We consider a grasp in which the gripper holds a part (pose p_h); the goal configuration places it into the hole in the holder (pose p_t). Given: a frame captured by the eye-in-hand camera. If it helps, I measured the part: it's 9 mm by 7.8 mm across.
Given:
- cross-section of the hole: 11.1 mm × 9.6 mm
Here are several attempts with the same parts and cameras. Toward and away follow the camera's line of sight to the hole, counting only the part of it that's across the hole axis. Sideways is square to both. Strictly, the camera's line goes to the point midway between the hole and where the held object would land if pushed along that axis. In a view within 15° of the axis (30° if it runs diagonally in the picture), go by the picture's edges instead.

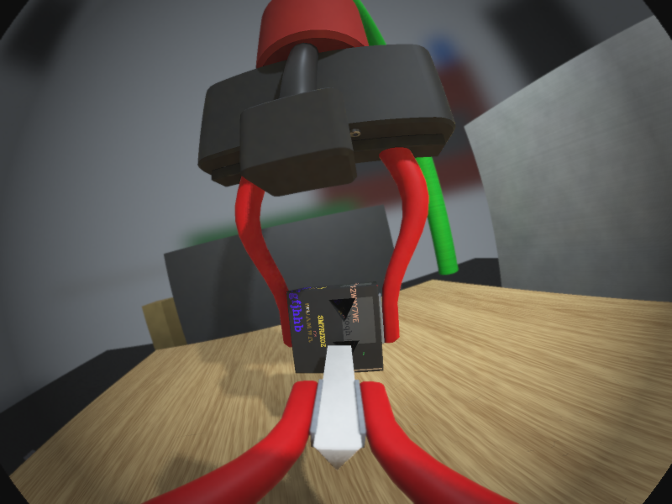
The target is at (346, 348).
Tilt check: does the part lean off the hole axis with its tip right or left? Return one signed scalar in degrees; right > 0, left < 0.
-9
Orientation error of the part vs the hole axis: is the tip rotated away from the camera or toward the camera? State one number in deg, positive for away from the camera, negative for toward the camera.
-2
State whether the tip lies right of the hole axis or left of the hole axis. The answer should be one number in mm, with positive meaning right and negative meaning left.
-2.2
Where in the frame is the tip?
(339, 351)

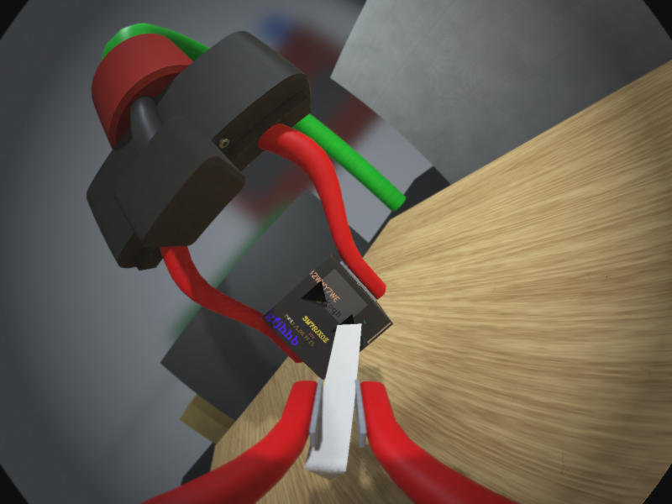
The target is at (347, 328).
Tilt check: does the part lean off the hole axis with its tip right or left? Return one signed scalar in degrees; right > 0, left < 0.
9
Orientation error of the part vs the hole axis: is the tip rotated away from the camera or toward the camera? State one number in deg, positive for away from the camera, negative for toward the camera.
-19
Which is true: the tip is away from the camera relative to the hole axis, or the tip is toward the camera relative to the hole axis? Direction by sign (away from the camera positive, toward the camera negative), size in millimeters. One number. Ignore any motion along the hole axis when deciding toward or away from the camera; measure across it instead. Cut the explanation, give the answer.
-0.8
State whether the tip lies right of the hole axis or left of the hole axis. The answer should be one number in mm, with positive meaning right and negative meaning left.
1.2
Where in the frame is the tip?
(350, 329)

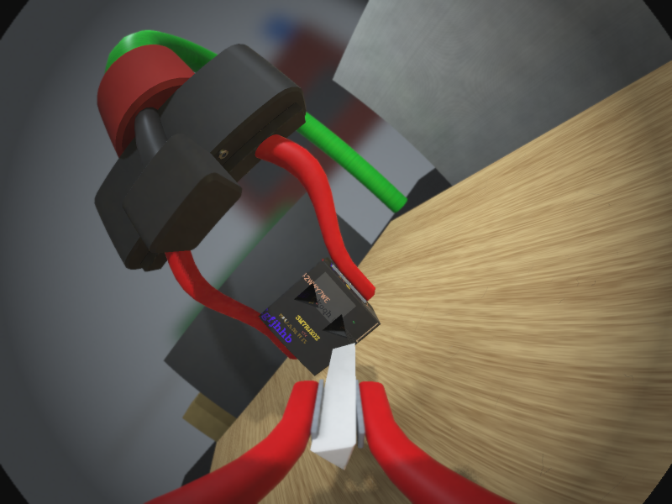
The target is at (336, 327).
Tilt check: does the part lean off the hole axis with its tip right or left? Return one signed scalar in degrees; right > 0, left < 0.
2
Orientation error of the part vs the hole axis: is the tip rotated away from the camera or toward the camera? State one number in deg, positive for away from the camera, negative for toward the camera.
0
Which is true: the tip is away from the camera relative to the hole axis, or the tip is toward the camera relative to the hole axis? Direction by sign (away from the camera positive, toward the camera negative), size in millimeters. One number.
6.9
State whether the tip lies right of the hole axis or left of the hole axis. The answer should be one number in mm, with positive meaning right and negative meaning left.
4.0
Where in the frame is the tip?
(345, 351)

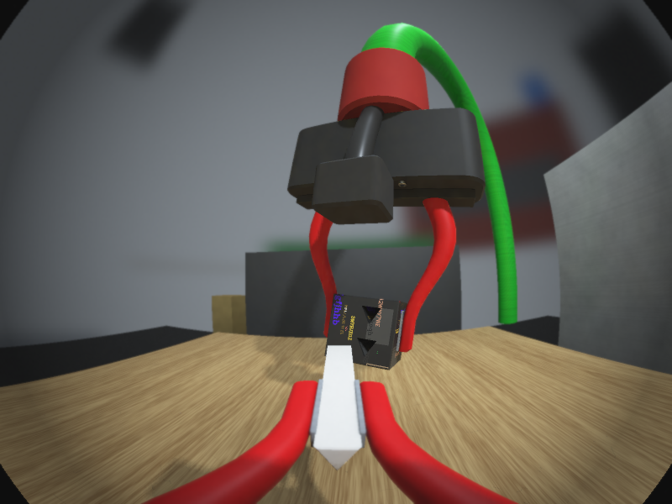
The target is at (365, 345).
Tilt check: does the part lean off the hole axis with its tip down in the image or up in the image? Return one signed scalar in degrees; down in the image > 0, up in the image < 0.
-22
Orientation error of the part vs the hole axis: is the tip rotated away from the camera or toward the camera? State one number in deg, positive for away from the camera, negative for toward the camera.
18
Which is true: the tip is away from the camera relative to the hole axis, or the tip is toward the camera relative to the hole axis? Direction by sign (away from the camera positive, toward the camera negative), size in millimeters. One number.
-1.9
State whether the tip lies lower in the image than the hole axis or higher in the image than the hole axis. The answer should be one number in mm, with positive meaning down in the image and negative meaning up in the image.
-0.9
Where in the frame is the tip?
(339, 351)

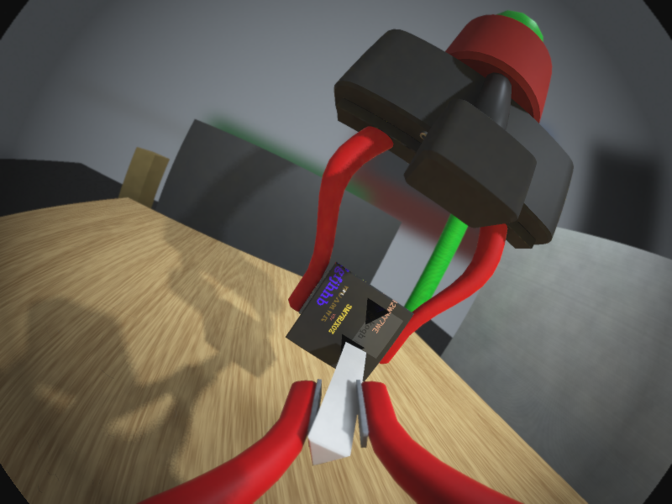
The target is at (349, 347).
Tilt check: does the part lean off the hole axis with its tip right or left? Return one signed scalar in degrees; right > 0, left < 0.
9
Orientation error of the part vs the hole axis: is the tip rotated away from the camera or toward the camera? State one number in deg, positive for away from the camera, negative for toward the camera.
-1
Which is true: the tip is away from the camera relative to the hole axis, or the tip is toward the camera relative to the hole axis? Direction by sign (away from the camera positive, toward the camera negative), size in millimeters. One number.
1.2
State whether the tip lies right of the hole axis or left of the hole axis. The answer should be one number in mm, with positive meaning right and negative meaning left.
1.2
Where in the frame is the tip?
(353, 352)

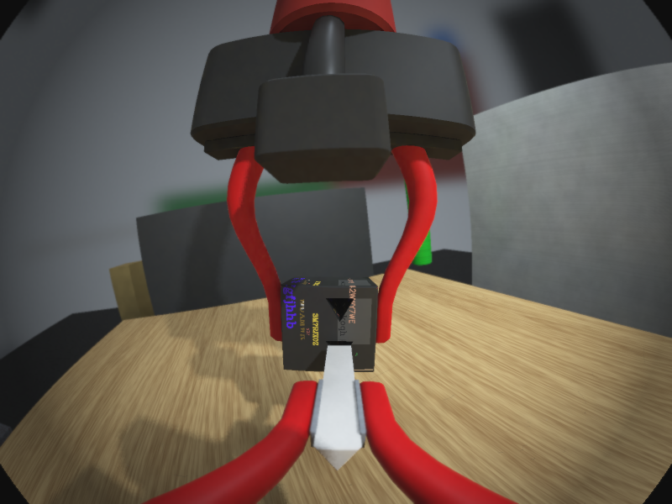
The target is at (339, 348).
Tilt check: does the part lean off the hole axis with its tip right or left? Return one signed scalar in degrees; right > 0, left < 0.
0
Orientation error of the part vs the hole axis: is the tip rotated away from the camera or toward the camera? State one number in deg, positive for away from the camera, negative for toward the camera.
0
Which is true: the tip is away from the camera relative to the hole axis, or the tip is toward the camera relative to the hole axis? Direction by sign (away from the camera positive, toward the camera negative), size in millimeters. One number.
0.0
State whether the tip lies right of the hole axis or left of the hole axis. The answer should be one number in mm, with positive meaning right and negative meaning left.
0.0
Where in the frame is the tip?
(339, 351)

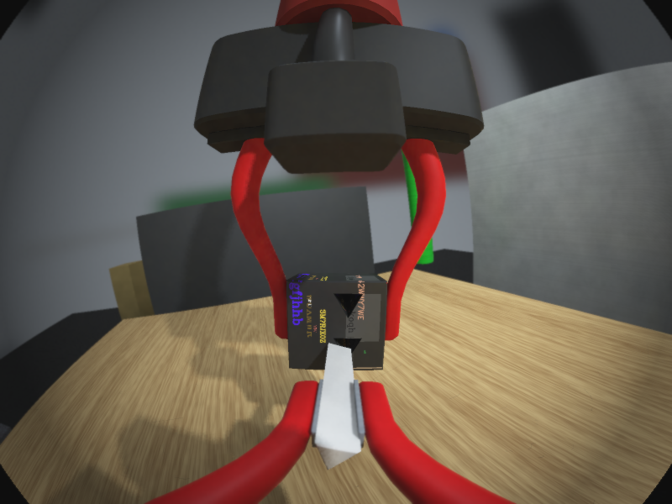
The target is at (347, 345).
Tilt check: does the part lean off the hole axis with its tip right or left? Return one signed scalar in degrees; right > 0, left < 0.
0
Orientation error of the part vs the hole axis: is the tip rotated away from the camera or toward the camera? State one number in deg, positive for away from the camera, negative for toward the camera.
0
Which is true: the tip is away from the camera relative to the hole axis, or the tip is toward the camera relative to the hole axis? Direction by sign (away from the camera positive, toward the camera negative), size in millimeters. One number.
2.2
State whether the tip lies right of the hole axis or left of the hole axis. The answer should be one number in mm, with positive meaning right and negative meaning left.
-3.8
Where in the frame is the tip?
(337, 351)

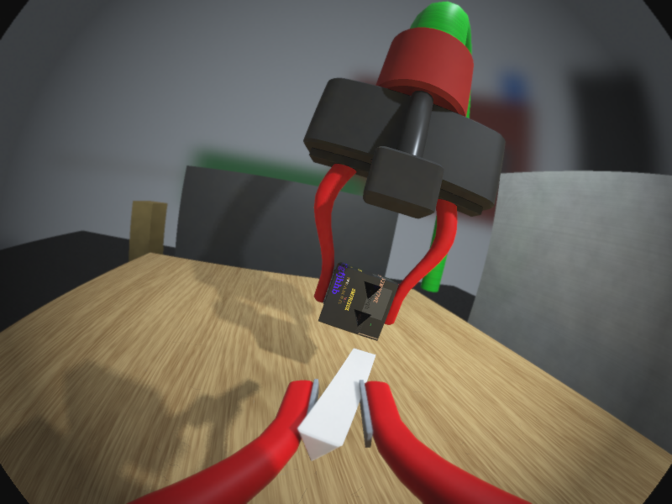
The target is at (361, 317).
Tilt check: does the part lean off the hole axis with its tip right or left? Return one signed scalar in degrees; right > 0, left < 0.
11
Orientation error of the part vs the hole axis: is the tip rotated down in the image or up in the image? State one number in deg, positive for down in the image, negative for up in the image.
3
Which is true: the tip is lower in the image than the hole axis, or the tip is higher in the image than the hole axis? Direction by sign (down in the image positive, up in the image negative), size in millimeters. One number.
3.2
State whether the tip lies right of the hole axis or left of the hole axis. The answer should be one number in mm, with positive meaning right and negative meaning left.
-0.4
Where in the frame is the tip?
(363, 357)
